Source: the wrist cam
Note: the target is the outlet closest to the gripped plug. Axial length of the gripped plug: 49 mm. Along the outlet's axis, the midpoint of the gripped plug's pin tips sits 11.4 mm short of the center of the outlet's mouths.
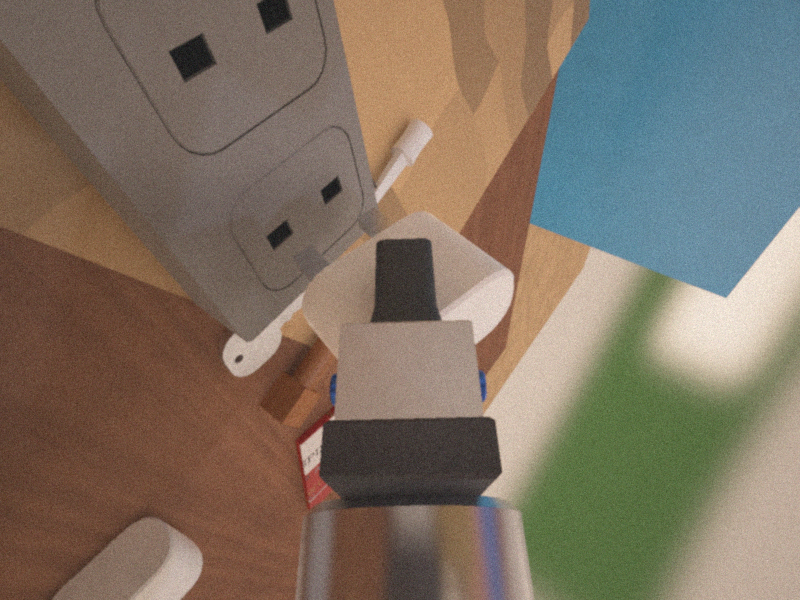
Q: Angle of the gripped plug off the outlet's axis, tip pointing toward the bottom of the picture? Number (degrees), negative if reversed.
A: -12
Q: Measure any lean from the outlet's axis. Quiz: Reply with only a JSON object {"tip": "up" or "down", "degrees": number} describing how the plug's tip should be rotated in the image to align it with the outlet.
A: {"tip": "down", "degrees": 12}
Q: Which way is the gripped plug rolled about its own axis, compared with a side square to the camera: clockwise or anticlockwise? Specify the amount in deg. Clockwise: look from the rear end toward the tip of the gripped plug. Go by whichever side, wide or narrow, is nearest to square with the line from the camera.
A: Clockwise, 21°
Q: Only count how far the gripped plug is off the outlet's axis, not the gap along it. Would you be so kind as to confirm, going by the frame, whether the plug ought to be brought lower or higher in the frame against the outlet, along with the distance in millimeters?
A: Higher, 2.4 mm
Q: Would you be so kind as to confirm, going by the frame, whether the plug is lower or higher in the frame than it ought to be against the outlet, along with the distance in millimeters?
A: Lower, 2.4 mm
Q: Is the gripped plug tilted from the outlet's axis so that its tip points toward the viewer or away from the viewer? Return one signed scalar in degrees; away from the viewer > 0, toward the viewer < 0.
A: +8
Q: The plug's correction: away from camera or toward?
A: Toward the camera.
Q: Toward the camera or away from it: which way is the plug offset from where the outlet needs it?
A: Away
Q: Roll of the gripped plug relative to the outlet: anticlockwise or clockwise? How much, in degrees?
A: Clockwise, 1°
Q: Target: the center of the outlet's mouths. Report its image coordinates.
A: (307, 212)
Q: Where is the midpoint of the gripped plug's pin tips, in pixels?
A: (335, 235)
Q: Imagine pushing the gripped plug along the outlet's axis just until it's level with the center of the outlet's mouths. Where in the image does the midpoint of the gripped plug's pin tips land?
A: (308, 221)
